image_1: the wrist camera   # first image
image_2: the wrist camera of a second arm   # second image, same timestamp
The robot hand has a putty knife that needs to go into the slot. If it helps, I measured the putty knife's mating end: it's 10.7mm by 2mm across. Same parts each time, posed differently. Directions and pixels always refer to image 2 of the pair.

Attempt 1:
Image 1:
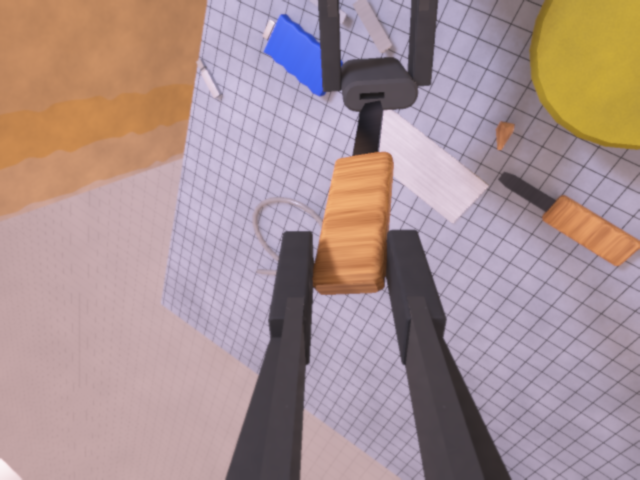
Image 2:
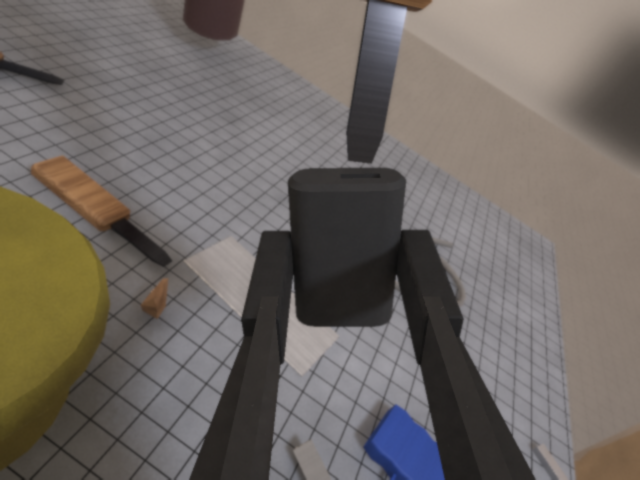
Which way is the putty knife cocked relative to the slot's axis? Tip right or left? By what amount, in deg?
left, 8°
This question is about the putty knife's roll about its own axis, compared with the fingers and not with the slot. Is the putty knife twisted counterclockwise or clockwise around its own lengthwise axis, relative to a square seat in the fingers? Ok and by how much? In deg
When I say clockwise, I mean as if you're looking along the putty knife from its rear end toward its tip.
counterclockwise, 16°
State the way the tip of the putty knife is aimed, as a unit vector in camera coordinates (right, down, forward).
[-0.14, 0.94, 0.30]

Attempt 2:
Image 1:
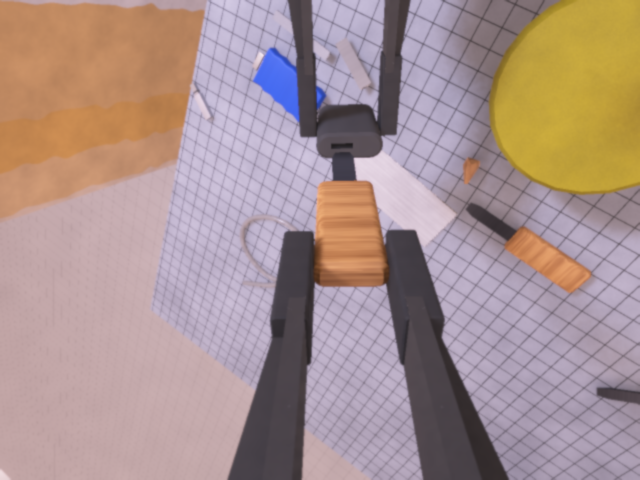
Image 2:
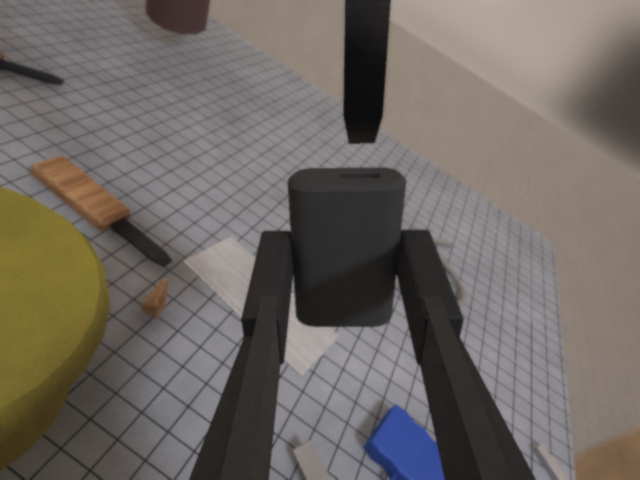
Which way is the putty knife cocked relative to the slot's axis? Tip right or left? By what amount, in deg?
0°
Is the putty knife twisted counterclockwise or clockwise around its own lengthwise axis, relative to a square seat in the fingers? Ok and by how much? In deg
0°
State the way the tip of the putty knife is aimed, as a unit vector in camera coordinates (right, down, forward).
[0.02, 0.82, 0.57]

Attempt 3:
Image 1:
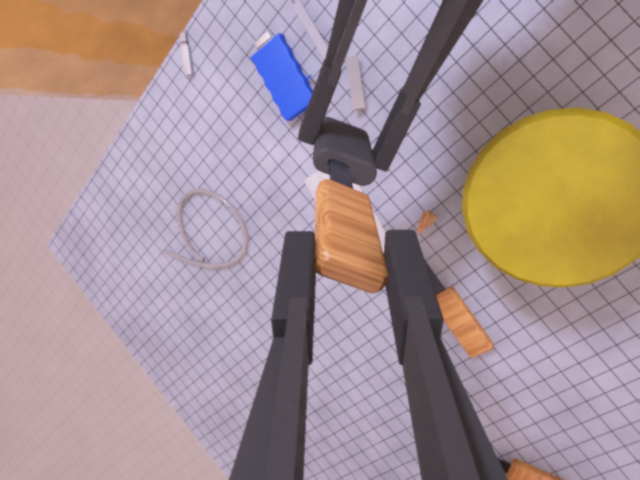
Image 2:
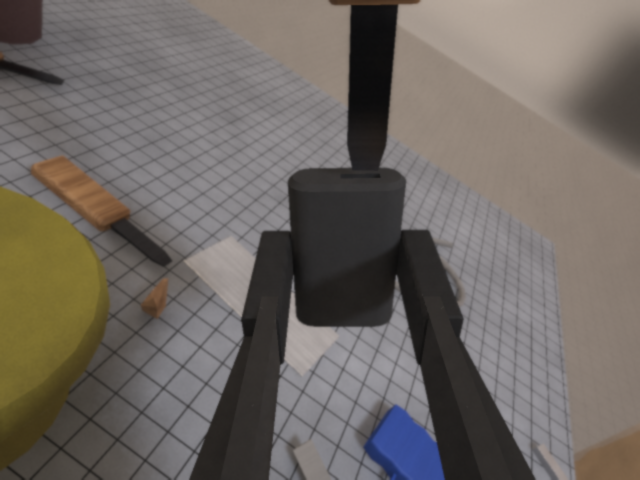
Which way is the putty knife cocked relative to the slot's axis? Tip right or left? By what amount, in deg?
0°
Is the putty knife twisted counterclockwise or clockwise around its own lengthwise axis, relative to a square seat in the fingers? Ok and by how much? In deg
clockwise, 24°
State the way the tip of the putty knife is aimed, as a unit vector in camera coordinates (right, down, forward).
[0.02, 0.79, 0.61]
